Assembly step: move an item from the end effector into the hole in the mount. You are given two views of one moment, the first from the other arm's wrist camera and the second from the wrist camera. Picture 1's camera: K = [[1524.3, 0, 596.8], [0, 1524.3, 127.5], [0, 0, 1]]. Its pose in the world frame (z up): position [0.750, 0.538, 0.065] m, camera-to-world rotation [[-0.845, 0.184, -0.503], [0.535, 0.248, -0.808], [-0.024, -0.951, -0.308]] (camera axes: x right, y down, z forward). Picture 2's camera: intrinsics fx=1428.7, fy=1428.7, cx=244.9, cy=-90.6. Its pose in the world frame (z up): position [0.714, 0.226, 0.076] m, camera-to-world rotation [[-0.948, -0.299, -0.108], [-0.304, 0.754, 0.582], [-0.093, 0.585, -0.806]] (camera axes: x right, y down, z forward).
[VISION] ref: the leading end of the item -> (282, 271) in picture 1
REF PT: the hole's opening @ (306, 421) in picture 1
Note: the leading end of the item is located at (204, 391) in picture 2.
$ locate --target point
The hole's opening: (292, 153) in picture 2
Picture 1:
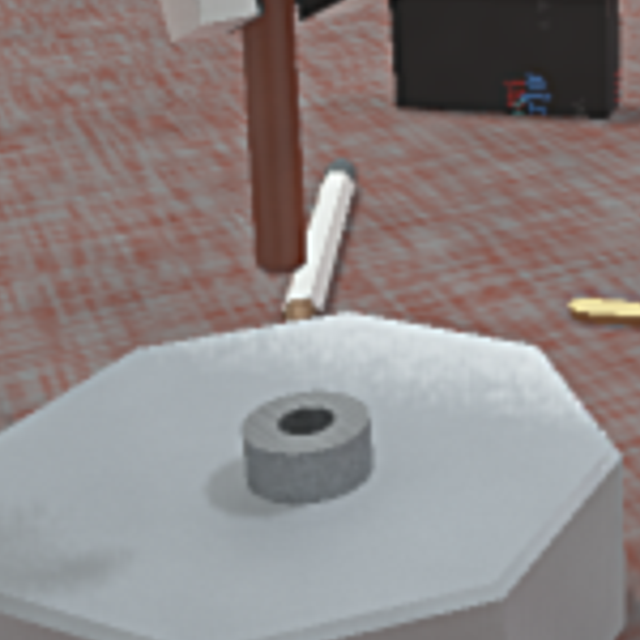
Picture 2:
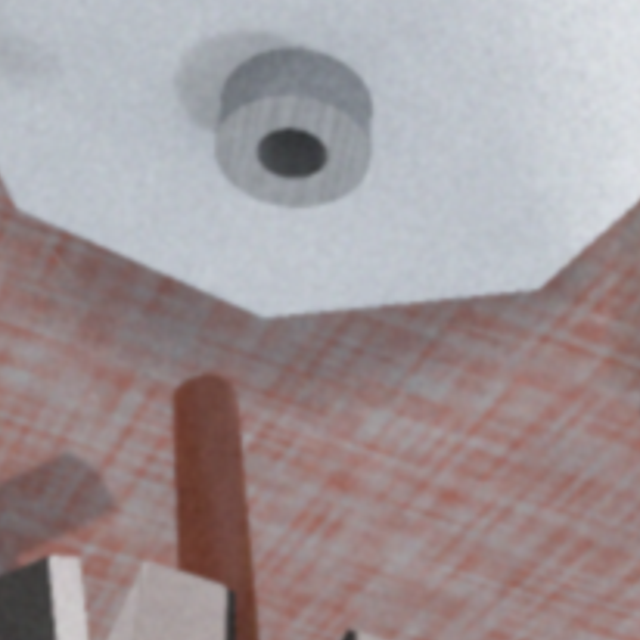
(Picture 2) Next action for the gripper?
Swing the item's rear end 9 degrees to the left and 10 degrees further from the camera, pivoting on its leading end. Move the item 6.7 mm to the right and 7.9 mm nearer to the camera. Then push it straight in.
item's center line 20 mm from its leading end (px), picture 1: (273, 123)
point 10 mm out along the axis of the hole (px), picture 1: (300, 359)
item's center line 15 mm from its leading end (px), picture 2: (211, 508)
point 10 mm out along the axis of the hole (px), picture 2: (286, 217)
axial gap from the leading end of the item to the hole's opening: 28.3 mm
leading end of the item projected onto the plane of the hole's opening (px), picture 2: (231, 192)
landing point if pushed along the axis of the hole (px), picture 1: (299, 456)

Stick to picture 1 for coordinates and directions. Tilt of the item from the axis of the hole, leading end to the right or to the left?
left
